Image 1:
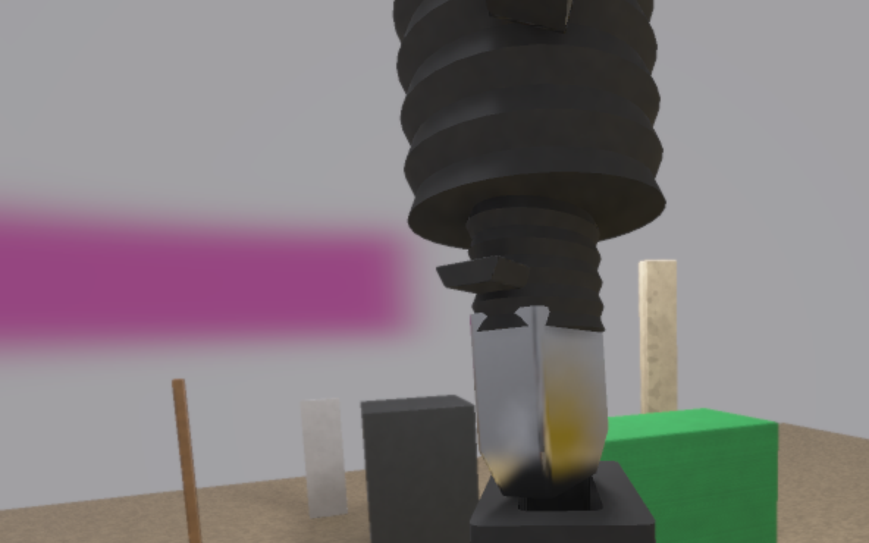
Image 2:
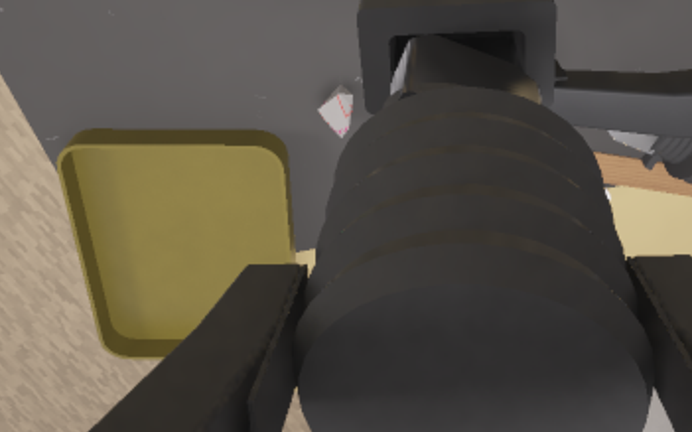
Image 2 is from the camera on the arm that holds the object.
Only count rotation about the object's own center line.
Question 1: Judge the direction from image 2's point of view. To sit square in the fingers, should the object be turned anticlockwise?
Yes

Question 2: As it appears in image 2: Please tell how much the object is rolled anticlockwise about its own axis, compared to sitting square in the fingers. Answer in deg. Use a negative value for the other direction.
-25

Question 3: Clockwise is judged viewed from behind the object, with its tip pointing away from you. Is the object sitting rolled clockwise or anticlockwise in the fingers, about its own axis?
Clockwise
